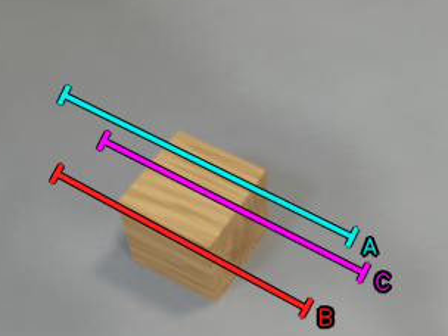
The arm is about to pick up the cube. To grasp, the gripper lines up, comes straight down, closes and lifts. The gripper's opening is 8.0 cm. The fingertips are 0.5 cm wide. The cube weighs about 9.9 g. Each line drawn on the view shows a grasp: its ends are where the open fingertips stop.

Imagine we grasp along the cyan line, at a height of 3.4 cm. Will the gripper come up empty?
Yes
